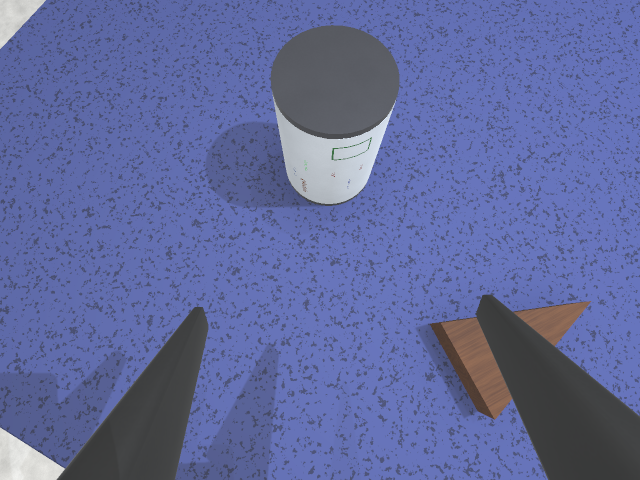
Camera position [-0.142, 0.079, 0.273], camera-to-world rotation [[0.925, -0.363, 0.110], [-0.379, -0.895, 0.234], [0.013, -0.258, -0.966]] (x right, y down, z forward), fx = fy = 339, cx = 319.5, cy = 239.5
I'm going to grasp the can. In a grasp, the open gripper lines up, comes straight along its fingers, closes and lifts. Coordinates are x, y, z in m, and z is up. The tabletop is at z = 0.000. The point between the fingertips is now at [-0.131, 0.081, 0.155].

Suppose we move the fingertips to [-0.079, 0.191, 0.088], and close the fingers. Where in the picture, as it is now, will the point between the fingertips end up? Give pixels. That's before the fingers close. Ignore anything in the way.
[341, 119]

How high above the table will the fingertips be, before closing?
0.088 m

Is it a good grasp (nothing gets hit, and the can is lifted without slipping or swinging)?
Yes.

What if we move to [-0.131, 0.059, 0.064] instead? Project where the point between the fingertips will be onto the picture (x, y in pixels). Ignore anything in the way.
[346, 355]

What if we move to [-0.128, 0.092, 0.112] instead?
[331, 292]

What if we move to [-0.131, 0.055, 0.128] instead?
[364, 375]

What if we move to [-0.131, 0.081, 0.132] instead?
[339, 313]

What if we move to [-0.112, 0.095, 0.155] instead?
[376, 255]

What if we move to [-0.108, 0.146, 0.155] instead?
[331, 133]

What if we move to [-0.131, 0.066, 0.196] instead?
[386, 364]

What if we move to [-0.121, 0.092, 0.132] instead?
[351, 280]
